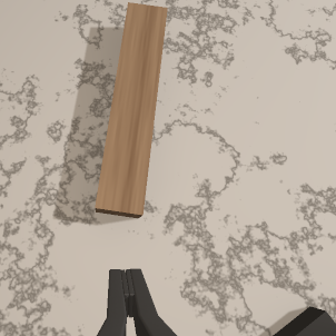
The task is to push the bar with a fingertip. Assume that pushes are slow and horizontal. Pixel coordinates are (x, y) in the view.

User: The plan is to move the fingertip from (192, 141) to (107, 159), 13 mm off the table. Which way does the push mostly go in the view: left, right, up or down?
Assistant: left

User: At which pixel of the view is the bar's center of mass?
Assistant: (132, 106)

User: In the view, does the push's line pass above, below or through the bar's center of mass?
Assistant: Below it

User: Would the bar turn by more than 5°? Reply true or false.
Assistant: true
